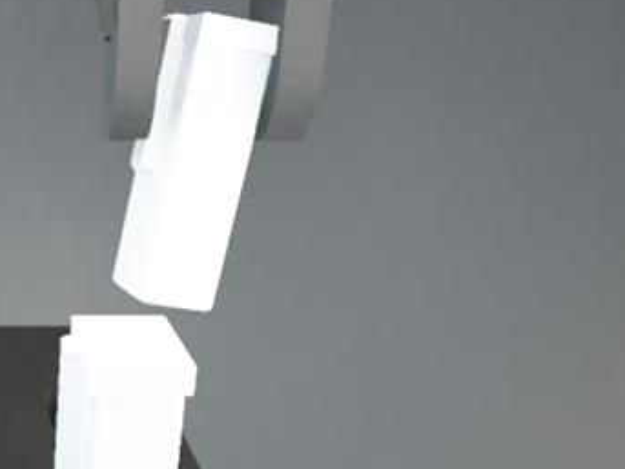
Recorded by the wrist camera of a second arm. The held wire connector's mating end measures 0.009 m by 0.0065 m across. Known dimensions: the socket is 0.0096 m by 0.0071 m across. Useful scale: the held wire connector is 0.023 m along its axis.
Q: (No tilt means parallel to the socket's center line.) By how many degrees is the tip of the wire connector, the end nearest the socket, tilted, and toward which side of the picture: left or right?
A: 8° to the left

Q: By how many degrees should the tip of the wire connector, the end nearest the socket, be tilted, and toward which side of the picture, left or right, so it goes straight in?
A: 8° to the right

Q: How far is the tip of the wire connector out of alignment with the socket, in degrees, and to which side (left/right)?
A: 8 degrees, left

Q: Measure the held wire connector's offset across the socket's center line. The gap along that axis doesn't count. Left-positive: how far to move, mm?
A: 6 mm

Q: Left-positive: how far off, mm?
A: -6 mm

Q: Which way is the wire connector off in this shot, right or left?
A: It's off to the right.

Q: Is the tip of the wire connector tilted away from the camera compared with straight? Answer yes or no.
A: no
